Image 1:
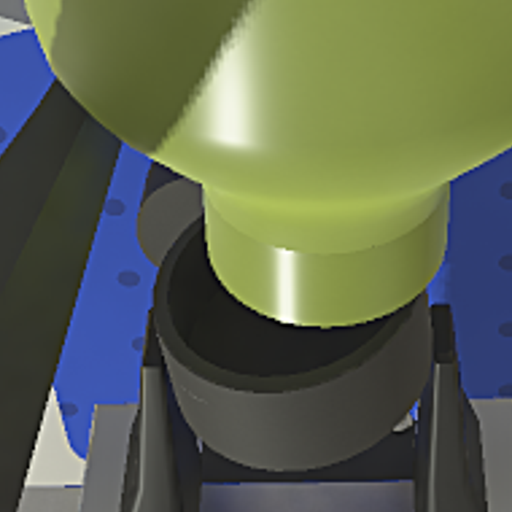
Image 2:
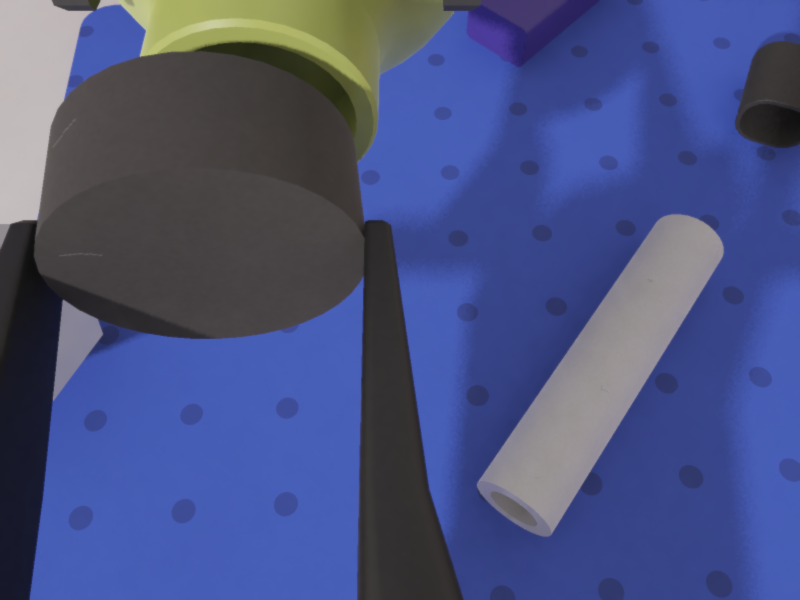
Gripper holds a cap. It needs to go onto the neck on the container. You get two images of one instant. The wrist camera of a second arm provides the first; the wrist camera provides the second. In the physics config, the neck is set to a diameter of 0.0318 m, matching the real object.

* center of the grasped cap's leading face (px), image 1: x=287, y=273
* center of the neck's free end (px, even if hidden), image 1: x=327, y=234
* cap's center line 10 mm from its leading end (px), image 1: x=297, y=323
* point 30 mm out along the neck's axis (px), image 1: x=328, y=384
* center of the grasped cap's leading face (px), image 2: x=210, y=162
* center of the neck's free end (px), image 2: x=258, y=120
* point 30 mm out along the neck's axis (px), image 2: x=233, y=321
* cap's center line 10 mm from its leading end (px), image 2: x=210, y=227
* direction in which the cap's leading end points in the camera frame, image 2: [-0.12, -0.87, 0.47]
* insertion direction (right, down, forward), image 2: [0.00, -0.88, 0.48]
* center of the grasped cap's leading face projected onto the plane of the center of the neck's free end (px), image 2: x=217, y=120
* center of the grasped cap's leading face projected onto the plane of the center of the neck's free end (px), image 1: x=286, y=235
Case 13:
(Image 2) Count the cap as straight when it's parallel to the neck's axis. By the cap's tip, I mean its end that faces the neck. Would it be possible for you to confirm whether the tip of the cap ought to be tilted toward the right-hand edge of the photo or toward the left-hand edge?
It ought to be tilted toward the right-hand edge.
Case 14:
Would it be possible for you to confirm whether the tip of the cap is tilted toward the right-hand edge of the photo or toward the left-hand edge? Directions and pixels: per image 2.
It is tilted toward the left-hand edge.
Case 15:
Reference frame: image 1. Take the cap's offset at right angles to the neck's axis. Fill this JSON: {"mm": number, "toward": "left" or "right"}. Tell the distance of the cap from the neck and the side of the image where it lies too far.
{"mm": 5.4, "toward": "left"}
